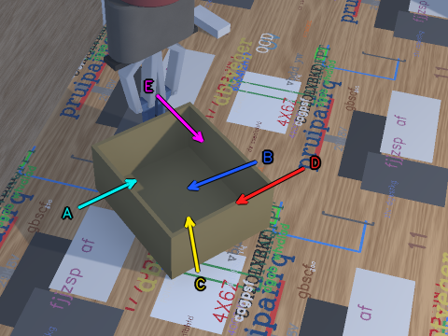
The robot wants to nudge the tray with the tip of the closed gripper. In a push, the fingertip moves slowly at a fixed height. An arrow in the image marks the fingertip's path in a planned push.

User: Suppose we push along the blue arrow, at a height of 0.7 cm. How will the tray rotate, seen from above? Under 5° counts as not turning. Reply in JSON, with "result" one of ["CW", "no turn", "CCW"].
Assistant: {"result": "CCW"}
